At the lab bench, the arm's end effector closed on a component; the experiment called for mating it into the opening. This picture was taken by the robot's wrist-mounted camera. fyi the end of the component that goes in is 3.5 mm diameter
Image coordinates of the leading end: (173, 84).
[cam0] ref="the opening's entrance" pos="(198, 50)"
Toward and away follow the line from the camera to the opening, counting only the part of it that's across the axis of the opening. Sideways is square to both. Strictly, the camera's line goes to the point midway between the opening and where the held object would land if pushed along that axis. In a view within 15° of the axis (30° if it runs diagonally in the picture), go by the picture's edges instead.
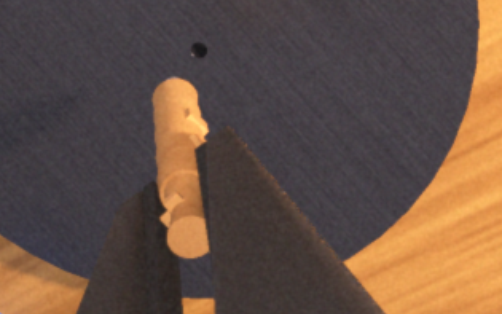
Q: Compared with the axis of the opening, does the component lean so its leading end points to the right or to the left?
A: left
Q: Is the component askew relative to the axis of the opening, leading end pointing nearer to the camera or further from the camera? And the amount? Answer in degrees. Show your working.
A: Leading end at (173, 84)
50 mm back along its center line: (188, 212)
If it were straight, that would be at (94, 220)
The difference has a component of 46.0 px nearer to the camera
At about 5.24 px/mm, that's 46.0 / 5.24 = 8.8 mm
Its rear end leans asin(8.8 / 50) = 10° that way, so its leading end points further from the camera
=> 10° further
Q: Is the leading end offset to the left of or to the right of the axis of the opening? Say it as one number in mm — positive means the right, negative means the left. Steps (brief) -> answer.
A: Leading end at (173, 84), opening at (198, 50)
Gap along the axis ≈ 18.7 mm
Pushed straight in, it lands at (194, 48)
Its miss has a component of 5.0 px to the left
Scale that way ≈ 4.43 px/mm
Offset = 5.0 / 4.43 = 1.1 mm
=> -1.1
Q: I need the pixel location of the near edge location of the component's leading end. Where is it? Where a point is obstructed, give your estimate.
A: (177, 77)
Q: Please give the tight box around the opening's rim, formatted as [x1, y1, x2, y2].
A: [190, 42, 207, 58]
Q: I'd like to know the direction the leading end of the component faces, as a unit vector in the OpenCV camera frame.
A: [-0.03, -0.28, 0.96]
